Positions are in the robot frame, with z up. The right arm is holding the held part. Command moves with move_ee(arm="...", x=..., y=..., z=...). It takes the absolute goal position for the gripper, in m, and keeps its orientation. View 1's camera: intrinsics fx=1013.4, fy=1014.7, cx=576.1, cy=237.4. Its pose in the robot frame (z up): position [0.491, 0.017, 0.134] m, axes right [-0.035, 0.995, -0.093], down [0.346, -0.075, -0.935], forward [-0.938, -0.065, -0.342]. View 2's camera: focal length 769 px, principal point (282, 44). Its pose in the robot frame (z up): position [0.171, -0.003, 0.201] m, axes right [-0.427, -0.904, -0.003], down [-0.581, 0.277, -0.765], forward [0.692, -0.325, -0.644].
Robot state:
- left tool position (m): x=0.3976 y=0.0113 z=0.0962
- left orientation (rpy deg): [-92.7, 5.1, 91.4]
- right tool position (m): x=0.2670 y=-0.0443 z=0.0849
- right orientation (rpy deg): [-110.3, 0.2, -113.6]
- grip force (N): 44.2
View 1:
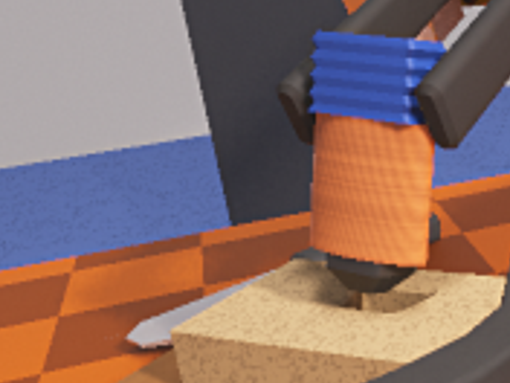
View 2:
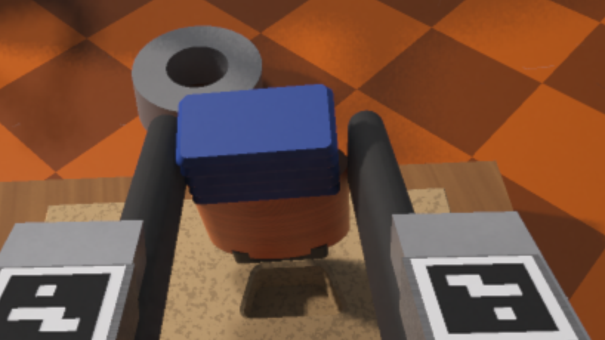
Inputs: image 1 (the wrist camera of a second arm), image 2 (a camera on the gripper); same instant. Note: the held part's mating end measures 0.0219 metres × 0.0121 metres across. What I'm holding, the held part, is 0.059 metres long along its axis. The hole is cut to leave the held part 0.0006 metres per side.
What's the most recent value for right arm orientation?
[-110.3, 0.2, -113.6]
